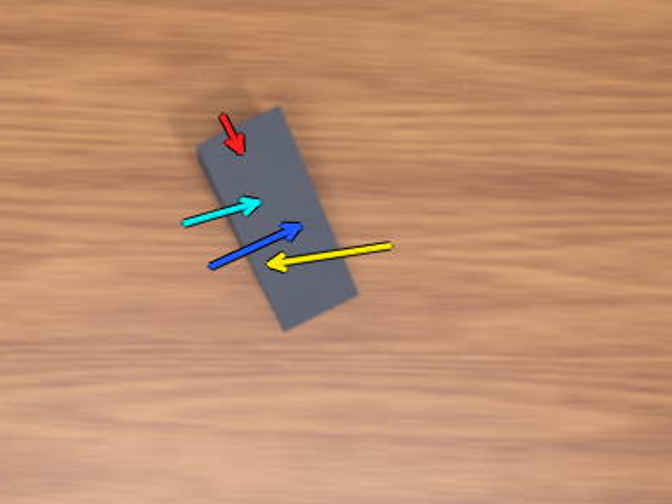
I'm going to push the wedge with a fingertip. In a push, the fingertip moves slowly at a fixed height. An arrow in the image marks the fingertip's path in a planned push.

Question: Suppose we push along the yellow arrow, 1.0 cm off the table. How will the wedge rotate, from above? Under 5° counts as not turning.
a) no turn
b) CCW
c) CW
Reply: c
